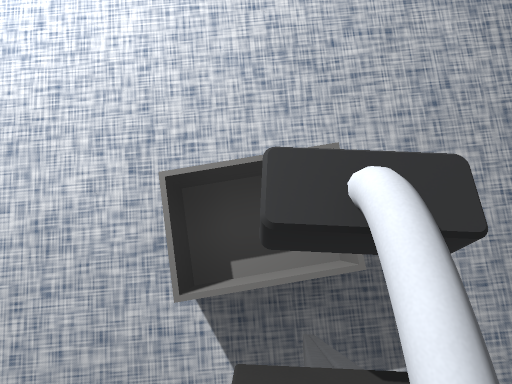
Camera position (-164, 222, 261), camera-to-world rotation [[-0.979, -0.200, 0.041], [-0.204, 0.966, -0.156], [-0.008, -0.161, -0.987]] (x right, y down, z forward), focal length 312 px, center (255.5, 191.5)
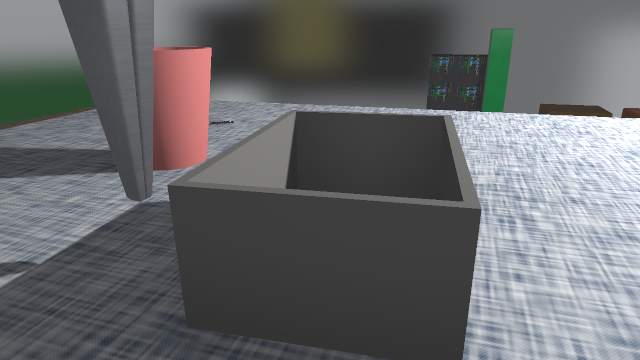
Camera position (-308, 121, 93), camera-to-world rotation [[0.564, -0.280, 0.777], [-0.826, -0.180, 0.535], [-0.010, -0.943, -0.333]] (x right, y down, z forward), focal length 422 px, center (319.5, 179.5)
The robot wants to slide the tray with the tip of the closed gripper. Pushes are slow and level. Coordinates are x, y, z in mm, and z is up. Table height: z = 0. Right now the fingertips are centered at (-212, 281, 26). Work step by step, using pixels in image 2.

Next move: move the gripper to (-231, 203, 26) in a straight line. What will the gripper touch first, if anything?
Path of the gripper's tip: (140, 198) to (242, 270)
Height above the table: 26 mm to 26 mm
After 45 mm, a finger hits the tray at (204, 163).
Answer: The tray
